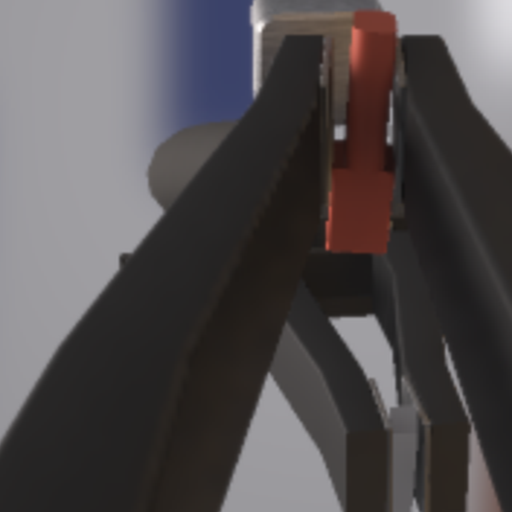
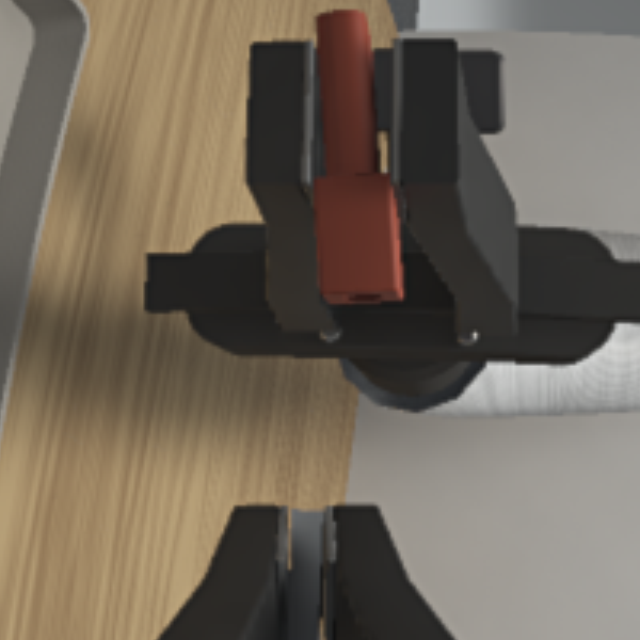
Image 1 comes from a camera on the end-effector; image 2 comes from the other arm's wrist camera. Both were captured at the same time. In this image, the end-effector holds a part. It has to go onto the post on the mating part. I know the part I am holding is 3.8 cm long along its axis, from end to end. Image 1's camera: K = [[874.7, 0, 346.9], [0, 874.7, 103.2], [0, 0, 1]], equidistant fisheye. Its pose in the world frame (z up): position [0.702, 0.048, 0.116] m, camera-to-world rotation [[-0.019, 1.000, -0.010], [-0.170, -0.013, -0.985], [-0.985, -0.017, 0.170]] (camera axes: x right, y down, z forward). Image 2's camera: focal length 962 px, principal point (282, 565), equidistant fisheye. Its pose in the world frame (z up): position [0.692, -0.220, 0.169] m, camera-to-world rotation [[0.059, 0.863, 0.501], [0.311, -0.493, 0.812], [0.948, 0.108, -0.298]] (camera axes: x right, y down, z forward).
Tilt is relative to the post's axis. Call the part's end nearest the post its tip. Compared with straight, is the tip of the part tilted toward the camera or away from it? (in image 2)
The tip is tilted 7° away from the camera.
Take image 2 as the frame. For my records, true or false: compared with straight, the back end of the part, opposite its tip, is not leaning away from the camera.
True
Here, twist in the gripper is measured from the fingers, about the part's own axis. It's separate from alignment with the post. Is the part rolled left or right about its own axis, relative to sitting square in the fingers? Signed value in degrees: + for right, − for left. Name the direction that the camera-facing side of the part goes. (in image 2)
0
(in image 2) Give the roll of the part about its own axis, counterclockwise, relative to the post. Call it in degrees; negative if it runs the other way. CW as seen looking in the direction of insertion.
-2
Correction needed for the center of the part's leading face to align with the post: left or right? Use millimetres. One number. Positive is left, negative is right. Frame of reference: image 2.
6
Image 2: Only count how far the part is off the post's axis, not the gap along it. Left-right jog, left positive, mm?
6 mm
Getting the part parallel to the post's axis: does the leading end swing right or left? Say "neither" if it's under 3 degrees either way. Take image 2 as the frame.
Left
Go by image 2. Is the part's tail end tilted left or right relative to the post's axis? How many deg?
5 degrees left
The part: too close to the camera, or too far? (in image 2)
Too close
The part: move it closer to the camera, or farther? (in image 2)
Farther
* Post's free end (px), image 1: (403, 419)
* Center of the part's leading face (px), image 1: (356, 236)
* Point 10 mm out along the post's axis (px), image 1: (405, 380)
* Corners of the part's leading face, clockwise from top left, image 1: (328, 217), (384, 221), (386, 255), (325, 251)
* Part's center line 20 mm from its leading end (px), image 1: (365, 129)
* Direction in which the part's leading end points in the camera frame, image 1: [-0.07, 0.93, 0.35]
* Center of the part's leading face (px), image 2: (363, 297)
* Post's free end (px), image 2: (309, 510)
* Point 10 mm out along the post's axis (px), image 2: (311, 442)
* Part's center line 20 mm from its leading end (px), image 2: (353, 152)
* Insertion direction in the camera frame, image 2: [-0.04, 1.00, 0.05]
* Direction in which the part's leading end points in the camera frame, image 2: [0.06, 0.99, 0.16]
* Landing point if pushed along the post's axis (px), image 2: (356, 510)
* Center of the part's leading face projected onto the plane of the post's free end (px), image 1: (356, 353)
